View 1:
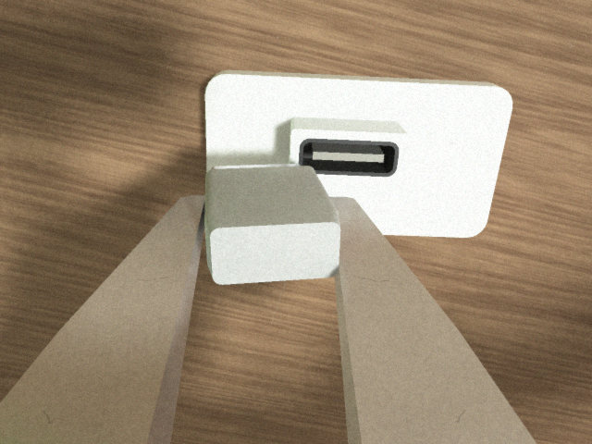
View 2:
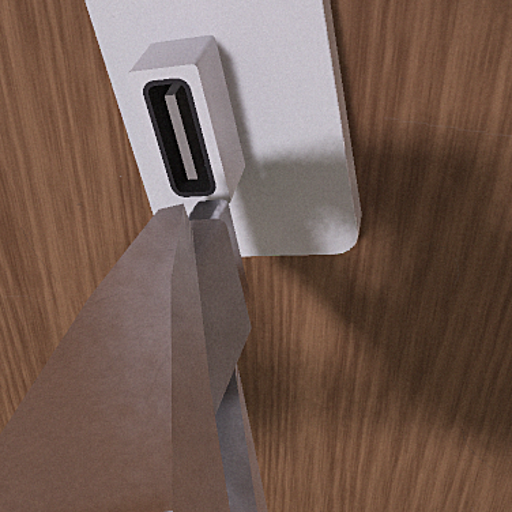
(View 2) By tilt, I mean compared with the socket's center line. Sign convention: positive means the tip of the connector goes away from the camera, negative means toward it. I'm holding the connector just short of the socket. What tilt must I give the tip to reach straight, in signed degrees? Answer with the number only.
-6.0
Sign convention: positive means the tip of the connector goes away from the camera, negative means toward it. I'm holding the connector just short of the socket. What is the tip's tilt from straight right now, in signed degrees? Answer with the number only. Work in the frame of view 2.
6.0
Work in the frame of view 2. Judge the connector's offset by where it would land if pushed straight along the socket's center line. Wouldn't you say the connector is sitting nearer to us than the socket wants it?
No
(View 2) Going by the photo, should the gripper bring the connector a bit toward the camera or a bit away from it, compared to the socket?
A bit toward the camera, 17.2 mm.
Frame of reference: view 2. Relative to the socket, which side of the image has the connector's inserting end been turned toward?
Right
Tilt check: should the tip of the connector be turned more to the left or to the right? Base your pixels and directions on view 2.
left
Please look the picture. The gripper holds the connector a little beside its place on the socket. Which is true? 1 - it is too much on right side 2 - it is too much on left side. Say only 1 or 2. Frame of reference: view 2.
1
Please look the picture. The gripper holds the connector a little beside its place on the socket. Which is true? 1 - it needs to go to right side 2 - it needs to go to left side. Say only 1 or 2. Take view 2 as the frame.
2
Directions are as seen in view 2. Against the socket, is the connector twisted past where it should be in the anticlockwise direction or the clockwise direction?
anticlockwise
